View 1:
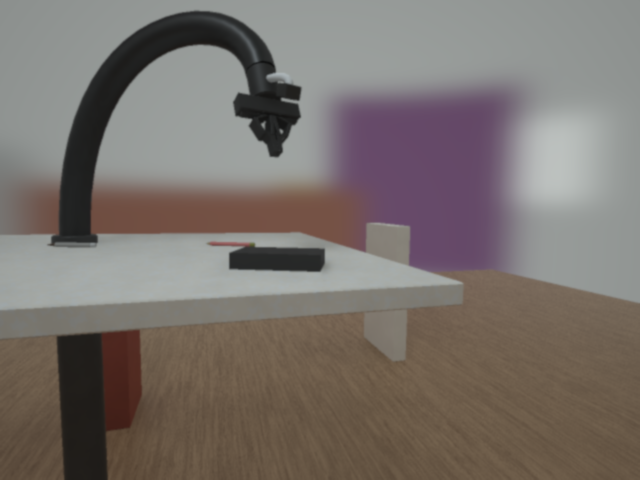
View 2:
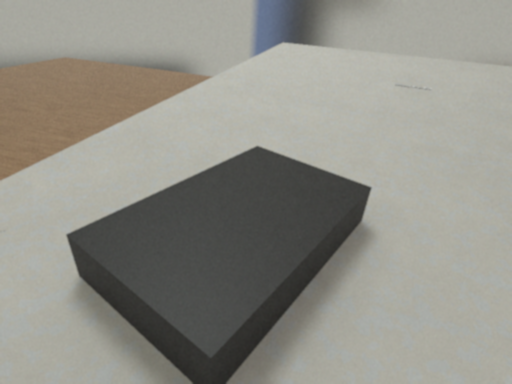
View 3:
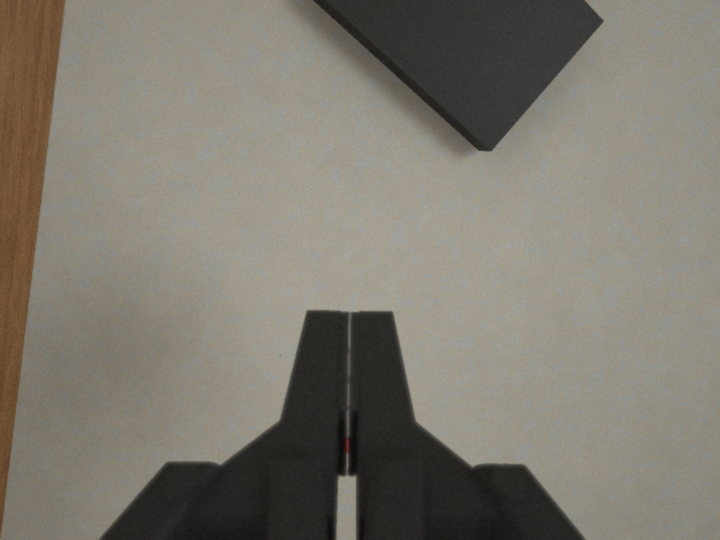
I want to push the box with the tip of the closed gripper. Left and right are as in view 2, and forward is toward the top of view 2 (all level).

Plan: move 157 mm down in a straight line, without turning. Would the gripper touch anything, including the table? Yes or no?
No
